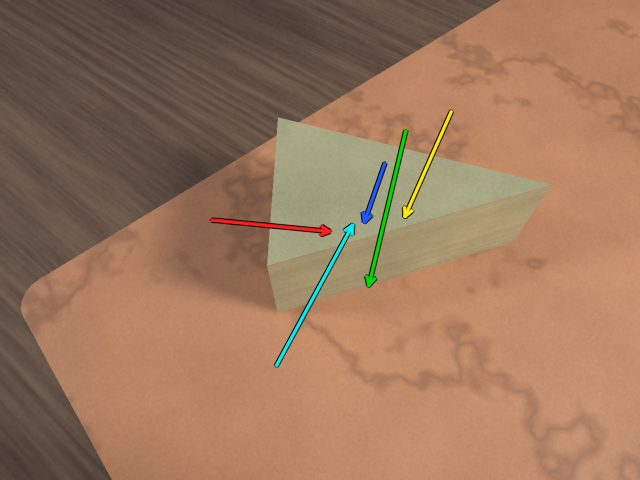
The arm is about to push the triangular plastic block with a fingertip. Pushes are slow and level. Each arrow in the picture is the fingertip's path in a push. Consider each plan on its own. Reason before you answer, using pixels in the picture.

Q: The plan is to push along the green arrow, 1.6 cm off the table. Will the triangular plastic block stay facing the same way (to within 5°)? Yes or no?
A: Center of mass: (361, 215)
Path: (405, 130) to (368, 285)
Looking along the push, its line passes 0.9 cm left of the center of mass.
Pushing on the left turns it clockwise.
Answer: No

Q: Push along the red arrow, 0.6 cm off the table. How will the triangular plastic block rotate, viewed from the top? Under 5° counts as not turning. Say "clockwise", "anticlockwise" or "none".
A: Center of mass: (361, 215)
Path: (211, 220) to (329, 231)
The line of the push goes through the center of mass.
That leaves almost no lever to turn it.
Answer: none
